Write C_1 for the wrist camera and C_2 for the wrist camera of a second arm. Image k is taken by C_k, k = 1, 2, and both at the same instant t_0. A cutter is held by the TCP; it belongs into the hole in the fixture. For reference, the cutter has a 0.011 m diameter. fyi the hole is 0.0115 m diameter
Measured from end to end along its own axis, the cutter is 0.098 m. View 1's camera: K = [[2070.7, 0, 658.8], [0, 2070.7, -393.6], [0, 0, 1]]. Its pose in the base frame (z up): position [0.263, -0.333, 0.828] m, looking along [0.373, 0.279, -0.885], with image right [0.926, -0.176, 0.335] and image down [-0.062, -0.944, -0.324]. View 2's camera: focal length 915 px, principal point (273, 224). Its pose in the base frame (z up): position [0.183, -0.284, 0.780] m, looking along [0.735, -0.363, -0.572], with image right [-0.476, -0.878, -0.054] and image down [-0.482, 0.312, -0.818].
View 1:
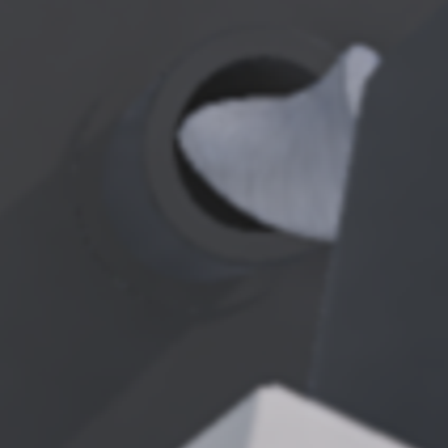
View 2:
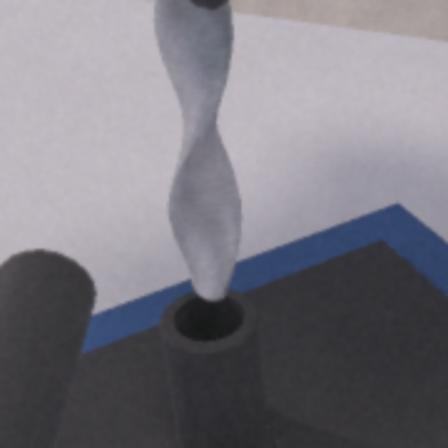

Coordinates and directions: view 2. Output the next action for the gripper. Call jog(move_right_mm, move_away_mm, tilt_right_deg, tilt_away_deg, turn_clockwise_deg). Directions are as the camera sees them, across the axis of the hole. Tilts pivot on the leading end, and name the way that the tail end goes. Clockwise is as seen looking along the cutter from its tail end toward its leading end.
jog(-0.7, 1.0, -3, -14, 0)
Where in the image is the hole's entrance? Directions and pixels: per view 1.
(261, 143)
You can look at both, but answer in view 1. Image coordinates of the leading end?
(262, 140)
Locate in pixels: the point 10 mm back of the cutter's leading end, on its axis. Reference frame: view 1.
(326, 142)
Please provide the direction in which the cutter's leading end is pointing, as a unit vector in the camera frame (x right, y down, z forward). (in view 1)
[-0.53, 0.20, 0.82]
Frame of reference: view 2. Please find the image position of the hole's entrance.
(209, 317)
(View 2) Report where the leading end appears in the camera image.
(209, 285)
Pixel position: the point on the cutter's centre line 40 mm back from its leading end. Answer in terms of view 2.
(193, 22)
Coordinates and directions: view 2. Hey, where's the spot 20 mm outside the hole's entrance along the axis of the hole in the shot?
(196, 213)
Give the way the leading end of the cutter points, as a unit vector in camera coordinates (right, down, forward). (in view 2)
[0.03, 0.93, 0.36]
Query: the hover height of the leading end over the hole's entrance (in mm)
7.1 mm
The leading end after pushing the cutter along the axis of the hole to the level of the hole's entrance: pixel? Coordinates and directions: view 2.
(213, 320)
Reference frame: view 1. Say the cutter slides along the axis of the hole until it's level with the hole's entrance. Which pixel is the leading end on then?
(244, 150)
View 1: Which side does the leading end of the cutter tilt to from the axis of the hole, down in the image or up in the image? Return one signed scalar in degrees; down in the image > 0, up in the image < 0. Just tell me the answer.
-5
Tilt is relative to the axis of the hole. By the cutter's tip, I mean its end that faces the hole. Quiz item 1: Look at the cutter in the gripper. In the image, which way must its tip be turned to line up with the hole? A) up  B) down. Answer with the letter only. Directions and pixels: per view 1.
B
